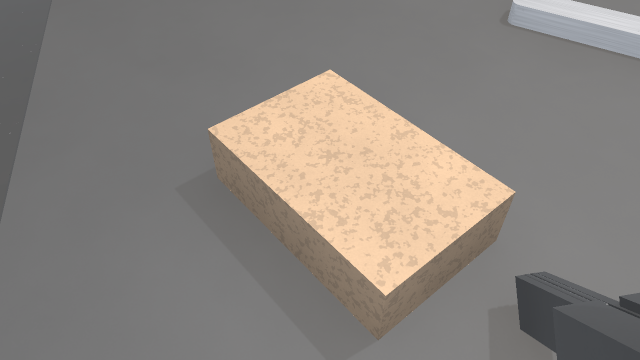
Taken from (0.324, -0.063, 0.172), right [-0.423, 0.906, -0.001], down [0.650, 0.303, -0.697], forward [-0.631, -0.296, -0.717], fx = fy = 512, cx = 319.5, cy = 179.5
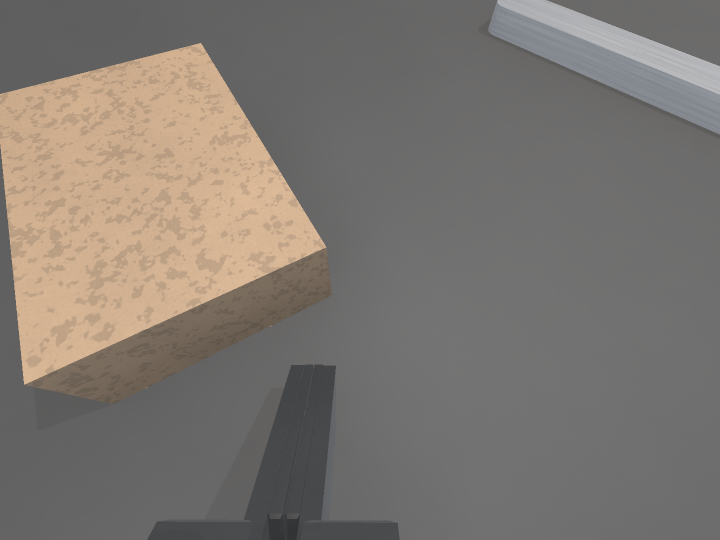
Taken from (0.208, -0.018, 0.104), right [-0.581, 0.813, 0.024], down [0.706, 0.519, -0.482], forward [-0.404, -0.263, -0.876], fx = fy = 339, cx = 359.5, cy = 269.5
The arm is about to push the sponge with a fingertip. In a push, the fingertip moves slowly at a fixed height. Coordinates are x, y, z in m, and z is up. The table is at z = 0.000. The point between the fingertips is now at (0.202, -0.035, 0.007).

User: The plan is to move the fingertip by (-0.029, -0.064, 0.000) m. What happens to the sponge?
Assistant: It slides, and turns counterclockwise by about 15° (seen from above).
